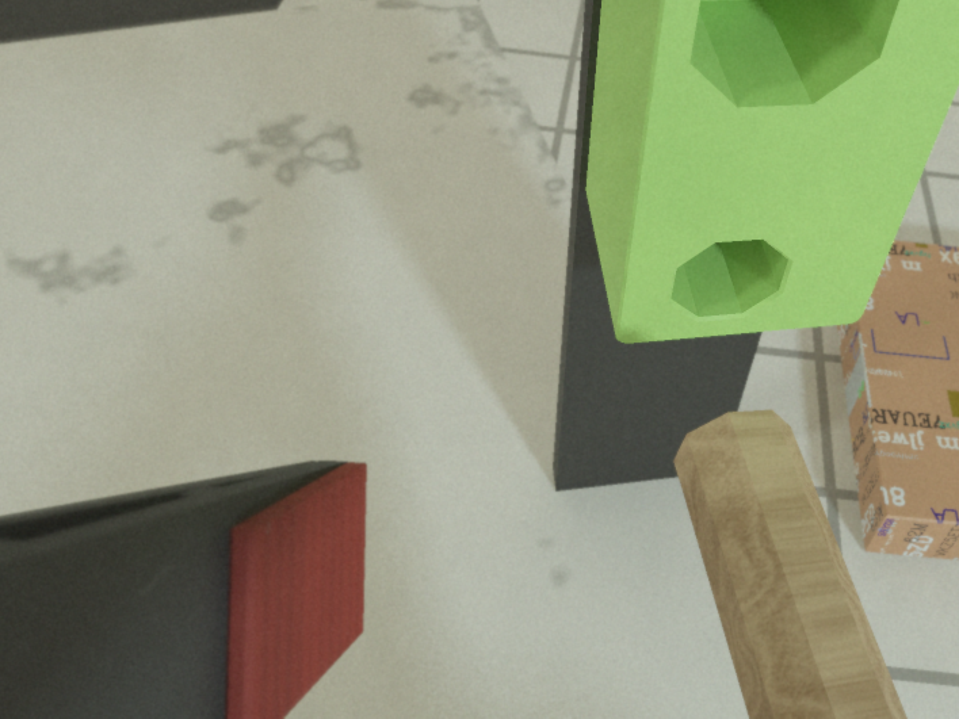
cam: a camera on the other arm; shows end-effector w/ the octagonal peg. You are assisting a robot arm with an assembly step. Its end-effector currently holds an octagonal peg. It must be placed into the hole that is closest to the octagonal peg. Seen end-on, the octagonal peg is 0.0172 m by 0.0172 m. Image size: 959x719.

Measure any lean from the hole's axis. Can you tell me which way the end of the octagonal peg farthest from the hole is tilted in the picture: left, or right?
Right
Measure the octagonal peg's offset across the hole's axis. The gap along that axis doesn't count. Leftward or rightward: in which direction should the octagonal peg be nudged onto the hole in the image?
Rightward
